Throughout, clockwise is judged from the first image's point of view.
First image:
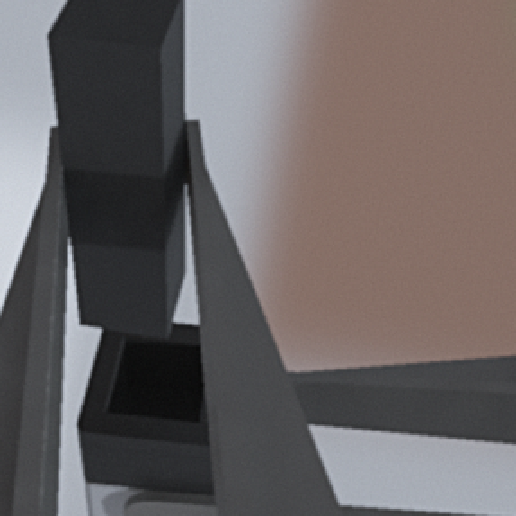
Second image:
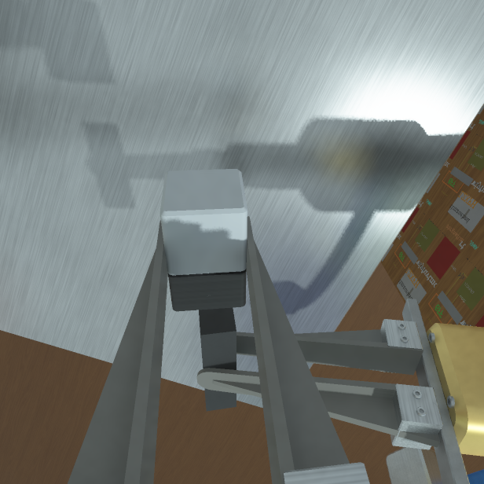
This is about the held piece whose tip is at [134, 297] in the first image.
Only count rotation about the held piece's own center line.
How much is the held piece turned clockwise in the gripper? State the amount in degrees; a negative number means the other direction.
15
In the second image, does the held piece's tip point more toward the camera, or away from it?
toward
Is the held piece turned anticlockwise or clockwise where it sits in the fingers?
clockwise
